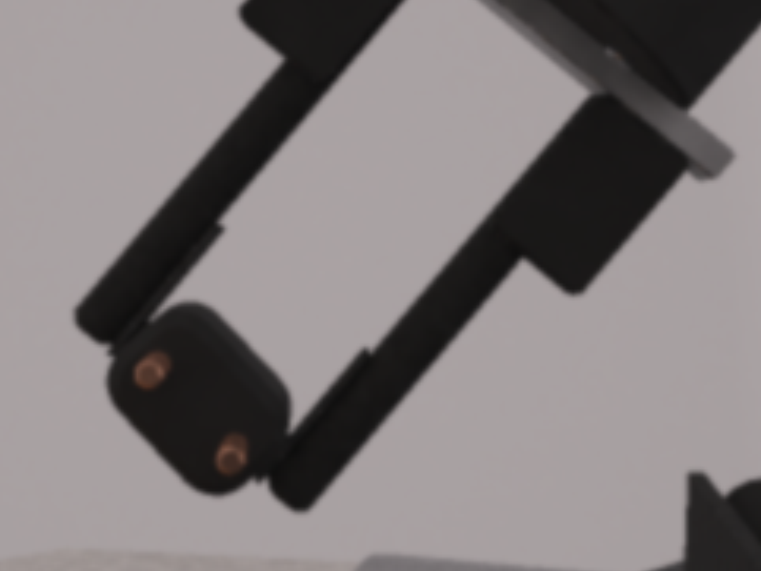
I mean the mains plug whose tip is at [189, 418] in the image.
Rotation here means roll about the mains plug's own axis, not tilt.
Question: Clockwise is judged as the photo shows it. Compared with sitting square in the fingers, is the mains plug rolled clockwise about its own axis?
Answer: yes

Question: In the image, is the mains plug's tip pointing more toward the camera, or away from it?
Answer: toward

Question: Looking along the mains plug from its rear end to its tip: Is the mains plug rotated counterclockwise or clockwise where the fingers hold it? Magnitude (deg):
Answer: 6° counterclockwise
